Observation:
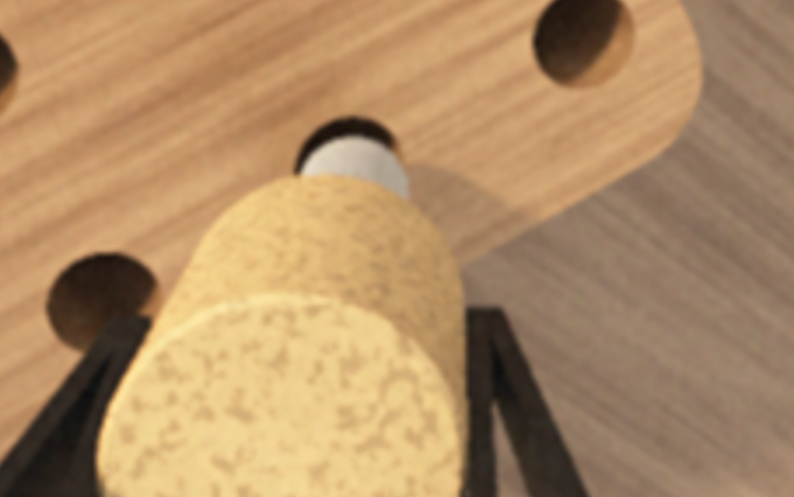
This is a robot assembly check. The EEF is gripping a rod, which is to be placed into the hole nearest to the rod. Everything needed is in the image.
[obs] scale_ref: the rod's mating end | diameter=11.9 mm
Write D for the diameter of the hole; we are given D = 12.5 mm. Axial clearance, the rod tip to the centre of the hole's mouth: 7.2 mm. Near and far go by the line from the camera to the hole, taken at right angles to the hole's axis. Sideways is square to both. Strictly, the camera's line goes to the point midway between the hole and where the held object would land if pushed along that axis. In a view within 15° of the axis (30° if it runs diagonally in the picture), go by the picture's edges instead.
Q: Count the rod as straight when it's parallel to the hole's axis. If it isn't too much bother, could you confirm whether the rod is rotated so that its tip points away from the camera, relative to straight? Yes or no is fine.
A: Yes

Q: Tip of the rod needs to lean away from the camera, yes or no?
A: No

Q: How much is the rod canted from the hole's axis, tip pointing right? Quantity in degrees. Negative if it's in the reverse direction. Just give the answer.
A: 7.5

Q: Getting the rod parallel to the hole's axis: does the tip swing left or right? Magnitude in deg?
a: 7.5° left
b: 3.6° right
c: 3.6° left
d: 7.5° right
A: a

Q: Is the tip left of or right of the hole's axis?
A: Left

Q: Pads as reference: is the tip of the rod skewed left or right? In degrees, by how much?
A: 0.0°

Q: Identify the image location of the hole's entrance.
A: (349, 168)

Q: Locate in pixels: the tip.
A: (353, 191)

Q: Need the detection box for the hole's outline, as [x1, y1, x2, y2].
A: [294, 116, 404, 219]

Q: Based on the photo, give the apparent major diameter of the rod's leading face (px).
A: 110 px

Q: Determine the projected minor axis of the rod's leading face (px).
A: 106 px

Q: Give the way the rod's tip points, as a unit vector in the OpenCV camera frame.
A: [-0.11, -0.11, 0.99]

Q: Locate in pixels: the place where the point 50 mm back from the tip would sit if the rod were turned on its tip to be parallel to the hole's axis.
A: (450, 393)

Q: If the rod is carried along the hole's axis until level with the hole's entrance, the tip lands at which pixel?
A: (342, 170)

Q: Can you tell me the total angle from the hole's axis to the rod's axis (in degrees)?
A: 15.1°
